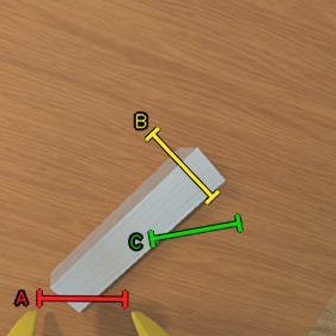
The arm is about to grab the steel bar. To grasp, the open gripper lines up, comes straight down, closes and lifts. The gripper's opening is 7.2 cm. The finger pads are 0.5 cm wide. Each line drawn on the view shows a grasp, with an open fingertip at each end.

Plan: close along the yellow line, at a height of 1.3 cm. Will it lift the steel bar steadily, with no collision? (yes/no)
no
